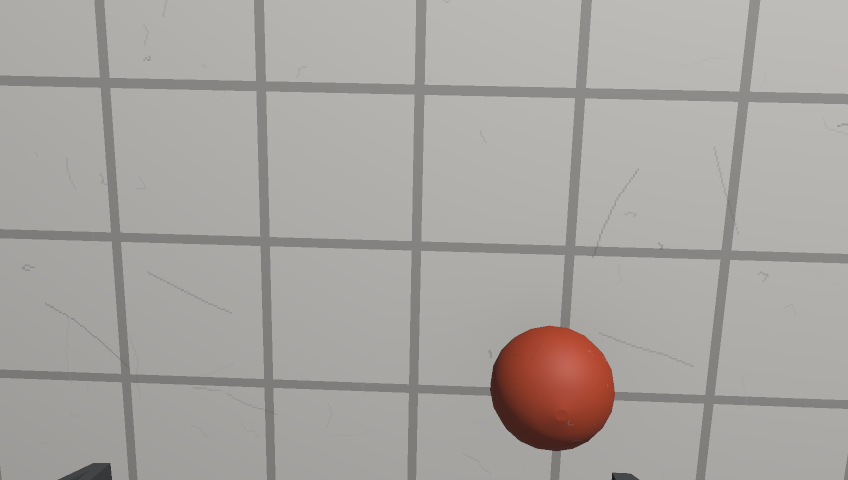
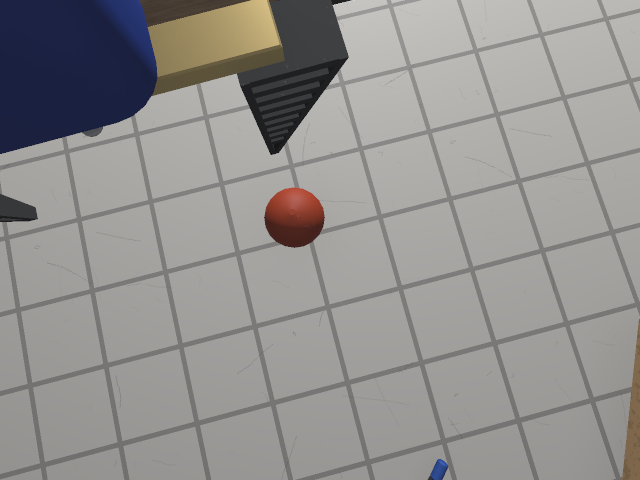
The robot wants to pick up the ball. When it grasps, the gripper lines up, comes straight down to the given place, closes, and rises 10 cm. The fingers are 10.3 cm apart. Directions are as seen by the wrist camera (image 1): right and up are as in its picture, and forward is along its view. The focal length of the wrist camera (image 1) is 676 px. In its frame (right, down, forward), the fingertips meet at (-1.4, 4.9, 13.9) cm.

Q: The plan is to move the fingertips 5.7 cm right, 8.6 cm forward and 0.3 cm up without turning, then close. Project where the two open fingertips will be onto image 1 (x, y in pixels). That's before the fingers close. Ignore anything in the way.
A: (400, 378) and (713, 382)

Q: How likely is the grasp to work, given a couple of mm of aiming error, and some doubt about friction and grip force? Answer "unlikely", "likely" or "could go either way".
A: likely
